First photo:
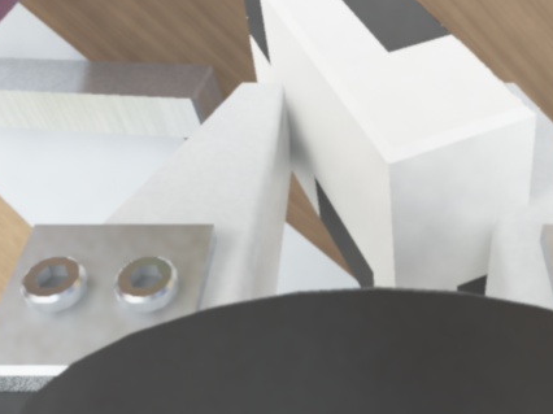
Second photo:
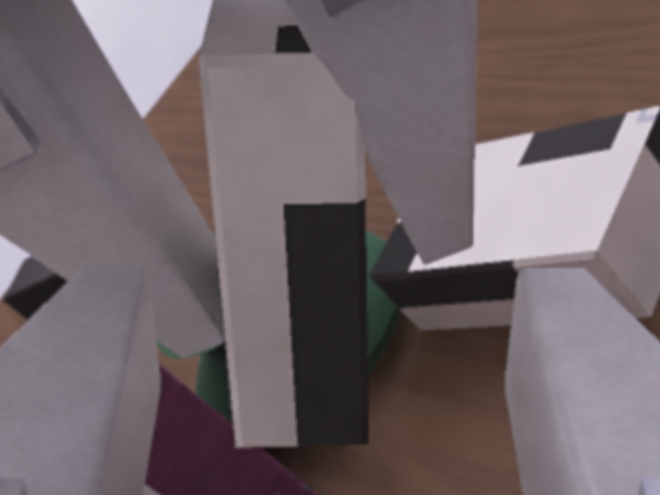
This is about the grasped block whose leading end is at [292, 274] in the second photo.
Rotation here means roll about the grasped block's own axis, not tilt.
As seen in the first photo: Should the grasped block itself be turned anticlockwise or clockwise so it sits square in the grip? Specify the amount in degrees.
clockwise, 24.4°
